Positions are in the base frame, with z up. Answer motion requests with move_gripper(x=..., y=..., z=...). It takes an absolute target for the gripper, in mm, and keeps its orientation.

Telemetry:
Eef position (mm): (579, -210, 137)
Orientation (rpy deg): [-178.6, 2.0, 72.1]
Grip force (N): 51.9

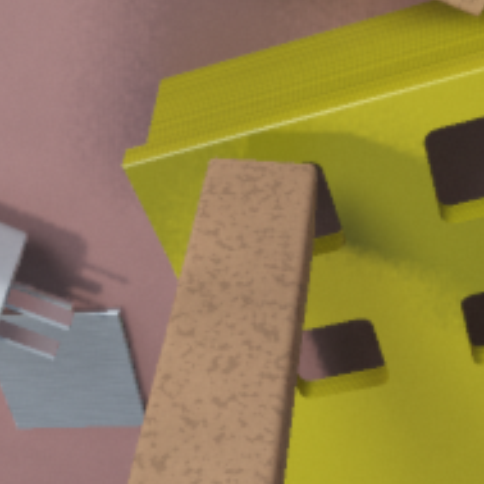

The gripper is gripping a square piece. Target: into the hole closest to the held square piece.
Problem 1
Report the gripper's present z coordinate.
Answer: 137
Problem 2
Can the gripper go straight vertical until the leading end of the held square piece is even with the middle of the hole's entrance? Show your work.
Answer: Now at (579, -210, 137)
Move by (0, 0, -13)
x: 579 + 0 = 579
y: -210 + 0 = -210
z: 137 - 13 = 124
=> move_gripper(x=579, y=-210, z=124)
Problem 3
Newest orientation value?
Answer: [-178.6, 2.0, 72.1]
